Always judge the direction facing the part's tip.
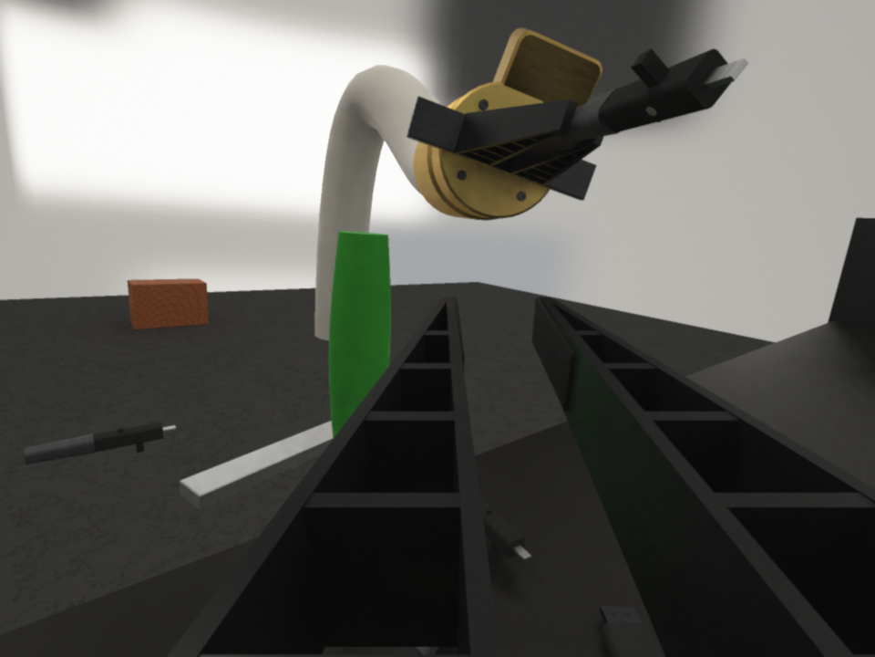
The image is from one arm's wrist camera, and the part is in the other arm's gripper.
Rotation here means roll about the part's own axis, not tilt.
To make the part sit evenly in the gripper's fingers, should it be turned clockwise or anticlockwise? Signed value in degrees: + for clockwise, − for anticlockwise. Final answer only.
-20.4
